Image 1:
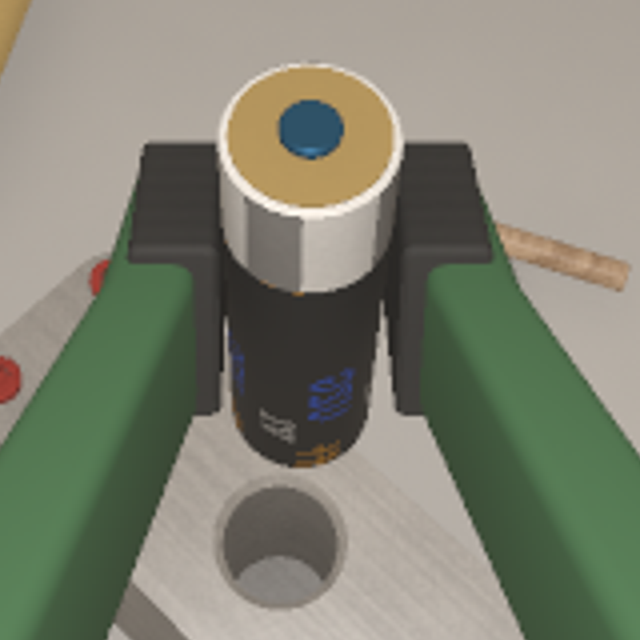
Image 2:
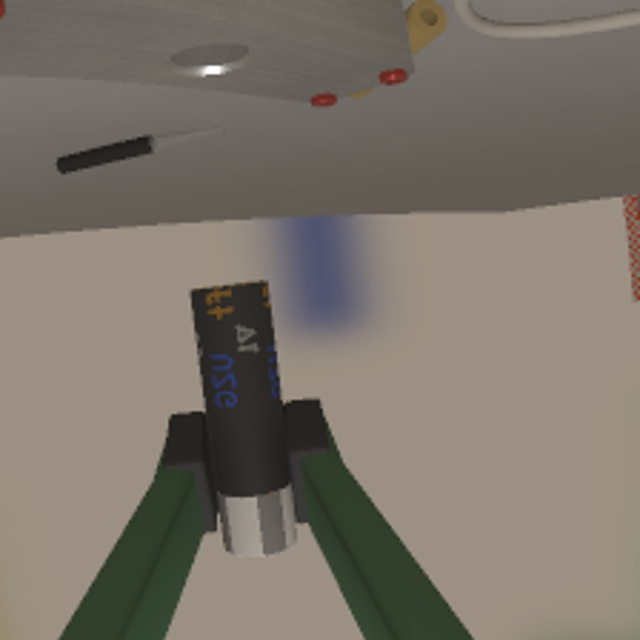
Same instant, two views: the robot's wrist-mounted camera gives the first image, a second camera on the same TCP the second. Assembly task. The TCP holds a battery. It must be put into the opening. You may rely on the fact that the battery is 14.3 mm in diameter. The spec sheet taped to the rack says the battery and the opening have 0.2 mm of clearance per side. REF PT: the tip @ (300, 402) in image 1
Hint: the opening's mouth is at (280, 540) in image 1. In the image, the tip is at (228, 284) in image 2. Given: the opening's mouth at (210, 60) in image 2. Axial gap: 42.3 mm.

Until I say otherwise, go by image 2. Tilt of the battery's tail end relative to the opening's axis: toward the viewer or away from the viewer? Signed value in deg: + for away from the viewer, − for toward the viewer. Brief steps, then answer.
If it were straight, the battery would be seen about 90° from end-on
It's seen about 90° from end-on
Its tail end leans 90 - 90 = 0°
Answer: 0
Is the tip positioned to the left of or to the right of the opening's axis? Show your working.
Tip at (228, 284), opening at (210, 60)
Gap along the axis ≈ 42.3 mm
Pushed straight in, it lands at (200, 62)
Its miss has a component of 10.2 px to the left
Scale that way ≈ 5.37 px/mm
Offset = 10.2 / 5.37 = 1.9 mm
Answer: left
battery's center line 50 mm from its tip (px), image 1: (310, 133)
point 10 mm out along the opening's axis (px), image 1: (280, 512)
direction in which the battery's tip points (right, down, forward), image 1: [0.00, 0.63, 0.78]
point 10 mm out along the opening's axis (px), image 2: (217, 110)
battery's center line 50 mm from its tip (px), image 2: (261, 543)
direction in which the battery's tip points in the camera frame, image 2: [-0.12, -0.99, -0.09]
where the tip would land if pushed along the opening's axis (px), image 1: (295, 538)
